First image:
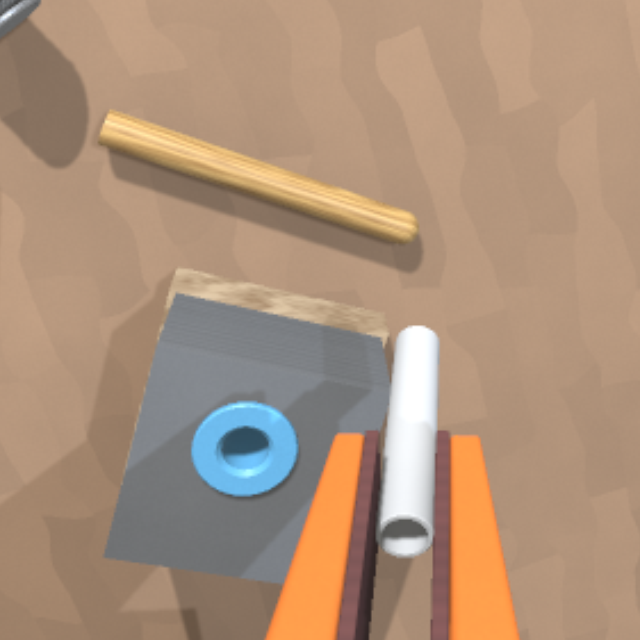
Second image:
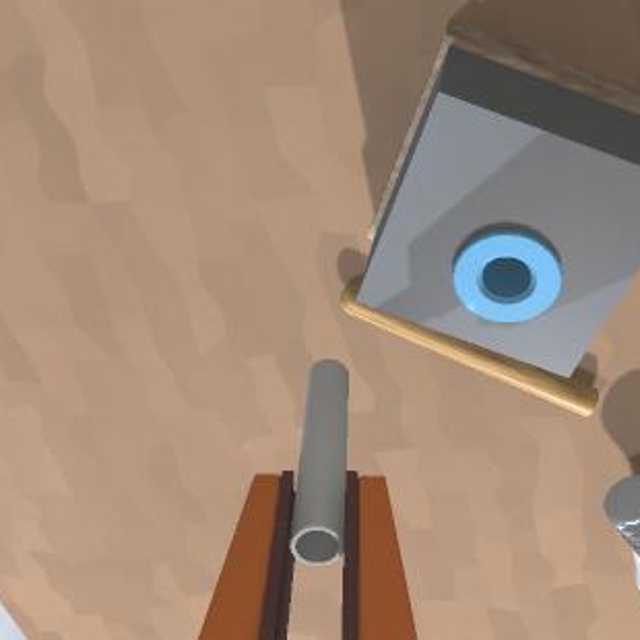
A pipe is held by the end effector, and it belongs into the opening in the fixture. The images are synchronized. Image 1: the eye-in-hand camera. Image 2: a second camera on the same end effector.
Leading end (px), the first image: (417, 344)
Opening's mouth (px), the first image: (245, 451)
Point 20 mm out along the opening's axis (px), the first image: (238, 511)
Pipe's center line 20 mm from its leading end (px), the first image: (413, 407)
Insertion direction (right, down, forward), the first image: [-0.16, -0.27, 0.95]
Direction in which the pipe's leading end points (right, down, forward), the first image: [0.01, -0.41, 0.91]
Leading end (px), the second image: (328, 375)
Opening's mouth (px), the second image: (506, 280)
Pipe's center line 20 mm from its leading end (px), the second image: (324, 432)
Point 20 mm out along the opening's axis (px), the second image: (505, 341)
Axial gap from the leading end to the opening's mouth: 7 mm
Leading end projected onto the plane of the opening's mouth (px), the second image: (334, 356)
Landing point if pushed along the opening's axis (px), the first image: (413, 330)

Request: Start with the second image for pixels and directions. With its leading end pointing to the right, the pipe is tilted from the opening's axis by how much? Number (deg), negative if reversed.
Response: -8.5

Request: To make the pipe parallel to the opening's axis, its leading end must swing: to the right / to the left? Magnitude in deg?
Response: 8.5° right

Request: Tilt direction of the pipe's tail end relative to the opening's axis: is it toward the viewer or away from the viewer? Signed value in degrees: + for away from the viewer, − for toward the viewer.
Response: -9.3

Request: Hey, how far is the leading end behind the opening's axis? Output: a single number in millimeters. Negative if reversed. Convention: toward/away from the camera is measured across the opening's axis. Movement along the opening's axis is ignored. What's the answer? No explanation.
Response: 29

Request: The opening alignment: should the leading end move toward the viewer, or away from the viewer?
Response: Toward

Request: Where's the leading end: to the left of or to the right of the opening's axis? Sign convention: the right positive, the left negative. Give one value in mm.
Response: -33

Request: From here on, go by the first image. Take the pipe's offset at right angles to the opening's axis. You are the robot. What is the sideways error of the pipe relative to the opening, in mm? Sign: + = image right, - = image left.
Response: +36 mm
